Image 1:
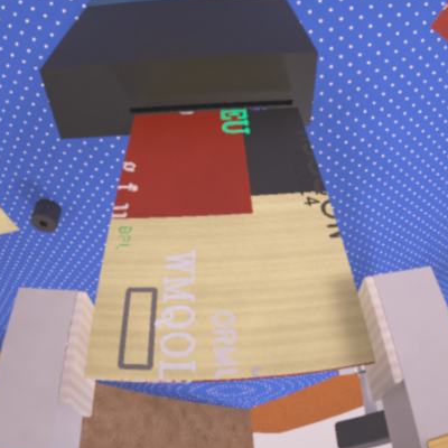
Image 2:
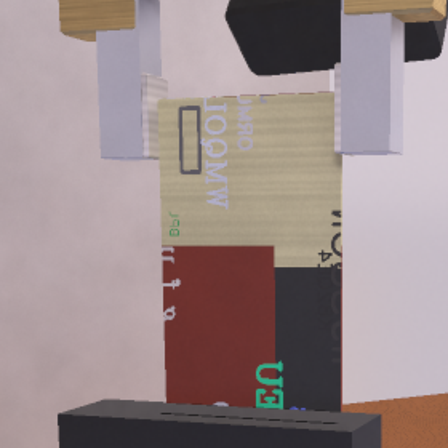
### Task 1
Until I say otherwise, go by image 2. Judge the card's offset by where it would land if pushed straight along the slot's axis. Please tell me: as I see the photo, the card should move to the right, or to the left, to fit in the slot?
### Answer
To the left
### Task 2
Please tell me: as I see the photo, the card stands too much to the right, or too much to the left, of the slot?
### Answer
Too much to the right
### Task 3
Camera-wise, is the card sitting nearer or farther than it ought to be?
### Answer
nearer
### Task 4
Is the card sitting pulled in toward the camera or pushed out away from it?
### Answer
Pulled in toward the camera, 1 mm.
